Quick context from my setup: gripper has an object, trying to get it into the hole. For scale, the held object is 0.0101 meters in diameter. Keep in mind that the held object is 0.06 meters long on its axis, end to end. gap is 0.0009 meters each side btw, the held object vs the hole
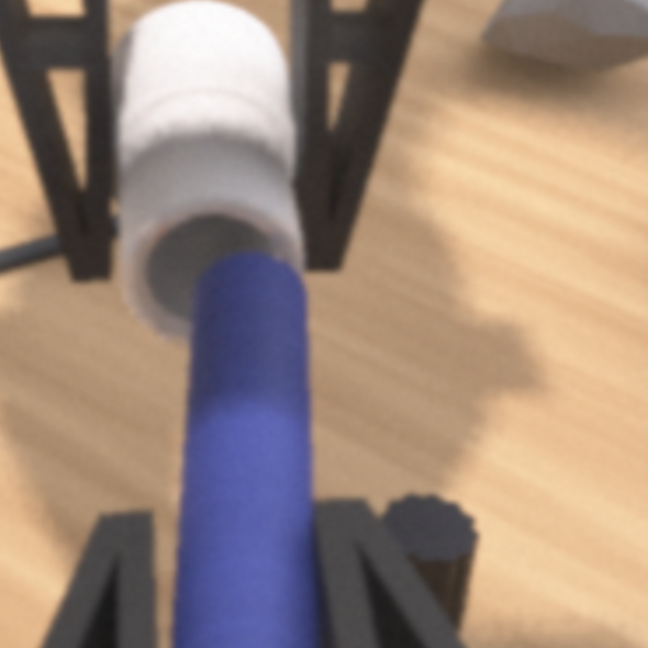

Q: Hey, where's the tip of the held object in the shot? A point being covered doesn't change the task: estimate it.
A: (250, 290)
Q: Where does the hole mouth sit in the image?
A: (213, 276)
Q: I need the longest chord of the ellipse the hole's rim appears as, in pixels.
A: 135 px
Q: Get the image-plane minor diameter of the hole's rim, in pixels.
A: 110 px
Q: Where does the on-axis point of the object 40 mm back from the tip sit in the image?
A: (244, 644)
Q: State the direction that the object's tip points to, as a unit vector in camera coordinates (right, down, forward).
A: [-0.07, -0.41, 0.91]
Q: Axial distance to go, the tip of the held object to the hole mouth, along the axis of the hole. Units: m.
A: 0.0019 m
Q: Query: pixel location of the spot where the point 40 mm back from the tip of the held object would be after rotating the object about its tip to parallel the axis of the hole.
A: (291, 642)
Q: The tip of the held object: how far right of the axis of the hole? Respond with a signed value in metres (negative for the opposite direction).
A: 0.0032
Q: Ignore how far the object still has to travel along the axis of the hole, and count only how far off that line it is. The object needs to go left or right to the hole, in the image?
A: Left
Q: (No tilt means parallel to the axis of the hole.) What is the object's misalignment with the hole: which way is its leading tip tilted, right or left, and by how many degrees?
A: Right, 4.6 degrees
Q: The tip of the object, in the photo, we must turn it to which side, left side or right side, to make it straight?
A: left
